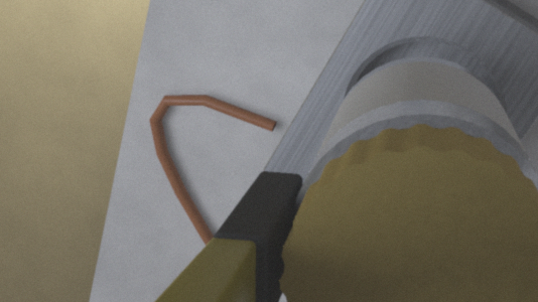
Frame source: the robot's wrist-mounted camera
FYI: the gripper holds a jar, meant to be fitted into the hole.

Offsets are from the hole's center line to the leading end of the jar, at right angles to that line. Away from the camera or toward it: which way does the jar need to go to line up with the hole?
away
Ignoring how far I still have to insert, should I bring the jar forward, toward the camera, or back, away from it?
I should bring it back.
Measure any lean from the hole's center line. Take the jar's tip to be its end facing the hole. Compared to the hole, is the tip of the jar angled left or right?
Left.
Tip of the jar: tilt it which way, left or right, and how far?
3° to the right
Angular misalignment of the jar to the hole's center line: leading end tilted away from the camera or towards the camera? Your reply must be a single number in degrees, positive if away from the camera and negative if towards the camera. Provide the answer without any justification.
+1
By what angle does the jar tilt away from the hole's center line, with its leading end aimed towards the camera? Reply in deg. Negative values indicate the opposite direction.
-1
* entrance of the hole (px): [424, 117]
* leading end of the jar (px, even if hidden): [421, 141]
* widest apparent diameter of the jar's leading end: 163 px
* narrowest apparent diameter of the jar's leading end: 153 px
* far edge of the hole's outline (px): [415, 187]
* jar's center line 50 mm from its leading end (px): [422, 220]
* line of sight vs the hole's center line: 19°
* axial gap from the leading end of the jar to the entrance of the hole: 30 mm
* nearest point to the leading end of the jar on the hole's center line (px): [420, 148]
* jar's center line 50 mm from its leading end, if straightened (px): [411, 223]
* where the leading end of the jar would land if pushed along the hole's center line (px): [424, 111]
